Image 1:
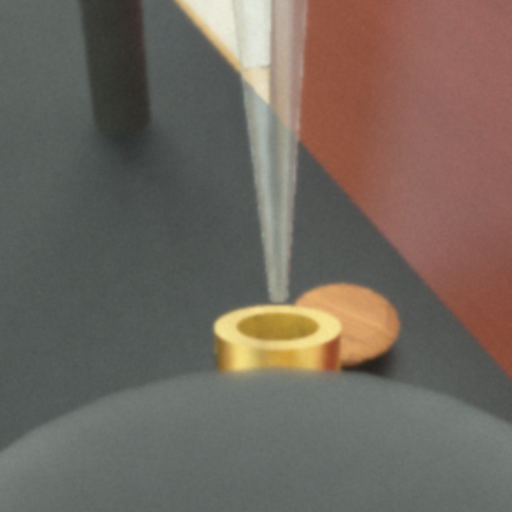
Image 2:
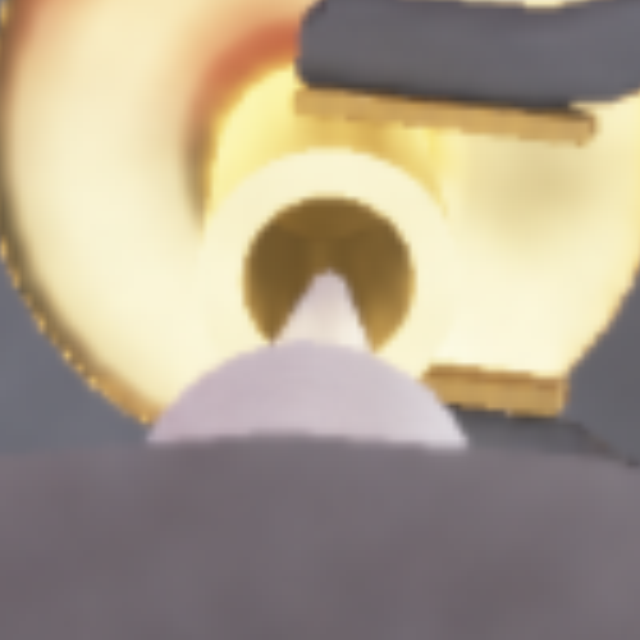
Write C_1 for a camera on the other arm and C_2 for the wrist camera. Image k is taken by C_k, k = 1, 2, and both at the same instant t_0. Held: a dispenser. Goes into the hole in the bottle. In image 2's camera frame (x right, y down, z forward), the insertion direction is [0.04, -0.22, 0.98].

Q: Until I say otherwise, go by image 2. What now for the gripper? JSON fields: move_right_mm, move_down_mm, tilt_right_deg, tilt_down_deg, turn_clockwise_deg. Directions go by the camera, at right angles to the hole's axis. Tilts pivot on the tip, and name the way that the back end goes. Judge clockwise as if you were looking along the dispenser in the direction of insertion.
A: {"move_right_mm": 0.0, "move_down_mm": 0.1, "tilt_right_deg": 2, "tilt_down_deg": -2, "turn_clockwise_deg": 0}
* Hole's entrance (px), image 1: (277, 326)
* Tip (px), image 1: (278, 300)
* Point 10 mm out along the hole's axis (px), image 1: (277, 259)
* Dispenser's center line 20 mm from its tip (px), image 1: (274, 157)
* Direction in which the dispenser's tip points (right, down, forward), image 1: [0.03, 0.93, 0.37]
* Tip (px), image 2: (328, 290)
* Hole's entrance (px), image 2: (328, 281)
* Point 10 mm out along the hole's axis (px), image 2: (329, 309)
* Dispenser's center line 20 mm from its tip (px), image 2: (321, 359)
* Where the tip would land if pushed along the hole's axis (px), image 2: (328, 279)
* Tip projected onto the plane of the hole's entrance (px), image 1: (278, 326)

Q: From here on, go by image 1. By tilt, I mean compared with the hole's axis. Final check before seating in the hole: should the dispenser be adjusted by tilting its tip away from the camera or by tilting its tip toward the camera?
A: It should be adjusted by tilting its tip 2° away from the camera.

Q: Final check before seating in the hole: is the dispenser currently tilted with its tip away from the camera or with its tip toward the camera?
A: It is tilted with its tip 2° toward the camera.
